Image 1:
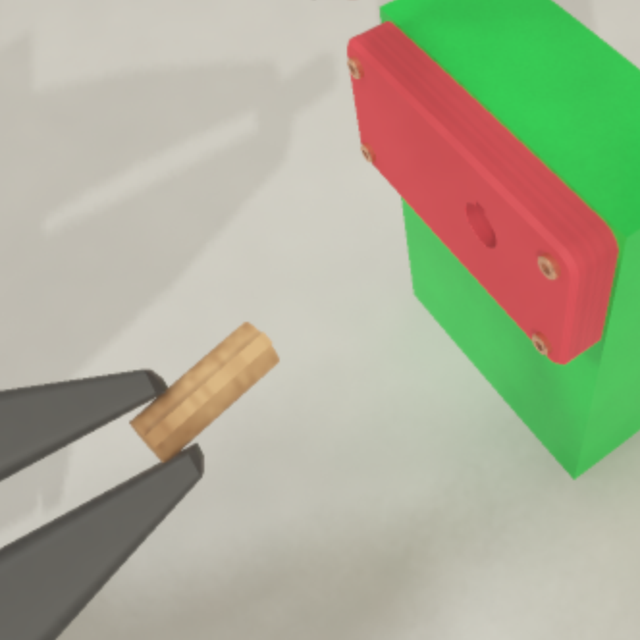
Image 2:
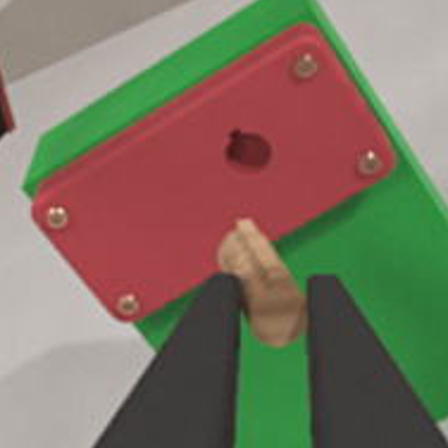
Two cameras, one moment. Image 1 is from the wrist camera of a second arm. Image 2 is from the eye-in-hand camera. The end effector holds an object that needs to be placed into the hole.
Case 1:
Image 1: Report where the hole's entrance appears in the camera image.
(480, 225)

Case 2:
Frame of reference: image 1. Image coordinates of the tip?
(261, 342)

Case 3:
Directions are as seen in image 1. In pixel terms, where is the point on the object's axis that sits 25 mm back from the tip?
(151, 439)

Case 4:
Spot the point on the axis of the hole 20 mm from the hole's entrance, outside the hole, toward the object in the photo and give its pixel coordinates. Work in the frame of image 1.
(390, 280)

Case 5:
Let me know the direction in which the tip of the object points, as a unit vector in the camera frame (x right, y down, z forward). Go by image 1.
[0.63, -0.60, 0.49]

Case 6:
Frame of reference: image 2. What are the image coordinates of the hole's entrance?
(248, 154)

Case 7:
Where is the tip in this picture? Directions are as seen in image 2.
(244, 253)

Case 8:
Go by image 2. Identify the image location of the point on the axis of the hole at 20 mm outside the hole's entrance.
(252, 197)

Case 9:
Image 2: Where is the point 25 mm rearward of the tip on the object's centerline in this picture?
(278, 314)

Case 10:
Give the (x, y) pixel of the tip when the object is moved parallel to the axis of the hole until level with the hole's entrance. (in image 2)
(236, 144)

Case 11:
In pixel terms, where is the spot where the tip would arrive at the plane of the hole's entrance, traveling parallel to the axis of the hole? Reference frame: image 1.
(477, 212)

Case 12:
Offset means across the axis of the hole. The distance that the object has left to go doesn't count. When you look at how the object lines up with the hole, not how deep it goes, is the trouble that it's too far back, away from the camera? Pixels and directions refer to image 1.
No

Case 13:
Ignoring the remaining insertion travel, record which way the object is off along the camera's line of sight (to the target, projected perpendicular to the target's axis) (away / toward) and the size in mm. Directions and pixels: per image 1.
Toward, 2.3 mm

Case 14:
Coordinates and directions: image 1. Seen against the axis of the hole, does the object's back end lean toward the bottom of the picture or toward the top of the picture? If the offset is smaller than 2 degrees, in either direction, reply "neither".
down

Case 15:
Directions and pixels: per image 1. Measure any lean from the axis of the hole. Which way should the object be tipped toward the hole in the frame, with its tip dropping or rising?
dropping

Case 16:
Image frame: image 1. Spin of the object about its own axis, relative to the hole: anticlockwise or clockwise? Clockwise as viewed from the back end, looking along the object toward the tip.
clockwise

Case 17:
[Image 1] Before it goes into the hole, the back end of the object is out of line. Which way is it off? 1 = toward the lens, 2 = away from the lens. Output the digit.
1

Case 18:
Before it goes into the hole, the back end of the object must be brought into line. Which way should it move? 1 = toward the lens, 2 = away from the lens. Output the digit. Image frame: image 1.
2

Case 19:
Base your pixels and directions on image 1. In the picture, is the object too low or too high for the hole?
It's too high in the picture.
